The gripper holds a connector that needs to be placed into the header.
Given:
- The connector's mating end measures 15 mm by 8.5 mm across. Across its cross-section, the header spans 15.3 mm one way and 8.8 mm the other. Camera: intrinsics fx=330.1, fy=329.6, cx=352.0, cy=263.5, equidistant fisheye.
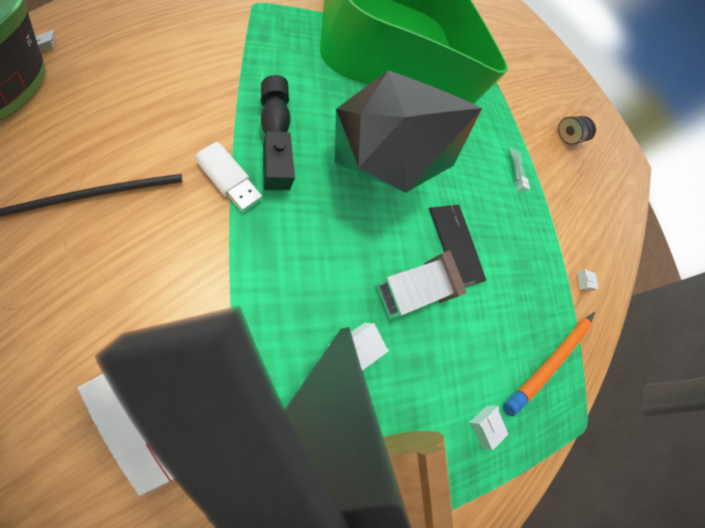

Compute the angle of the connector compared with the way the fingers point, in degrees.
57 degrees
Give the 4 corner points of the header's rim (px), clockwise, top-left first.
[378, 286], [386, 281], [398, 312], [389, 315]
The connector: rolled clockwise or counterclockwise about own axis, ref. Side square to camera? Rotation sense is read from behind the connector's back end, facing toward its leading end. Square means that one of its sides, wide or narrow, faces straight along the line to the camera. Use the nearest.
clockwise
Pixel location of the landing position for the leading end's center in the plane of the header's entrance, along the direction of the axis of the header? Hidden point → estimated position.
[399, 327]
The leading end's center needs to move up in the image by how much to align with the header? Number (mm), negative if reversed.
14.6
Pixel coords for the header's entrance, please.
[388, 298]
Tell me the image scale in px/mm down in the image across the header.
2.1
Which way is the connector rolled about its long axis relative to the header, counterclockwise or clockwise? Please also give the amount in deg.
clockwise, 11 degrees
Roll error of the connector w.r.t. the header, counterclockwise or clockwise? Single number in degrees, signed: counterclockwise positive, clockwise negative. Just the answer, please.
-11
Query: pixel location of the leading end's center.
[376, 336]
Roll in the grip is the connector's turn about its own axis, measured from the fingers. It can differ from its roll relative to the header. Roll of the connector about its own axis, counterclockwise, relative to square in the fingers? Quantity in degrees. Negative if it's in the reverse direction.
13
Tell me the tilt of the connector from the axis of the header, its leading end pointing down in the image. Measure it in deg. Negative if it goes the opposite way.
-12
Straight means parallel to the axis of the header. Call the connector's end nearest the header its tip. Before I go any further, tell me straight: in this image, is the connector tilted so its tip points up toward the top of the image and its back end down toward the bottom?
Yes
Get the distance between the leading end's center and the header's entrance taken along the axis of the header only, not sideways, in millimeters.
12.9 mm
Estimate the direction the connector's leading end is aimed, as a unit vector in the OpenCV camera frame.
[0.78, -0.44, 0.44]
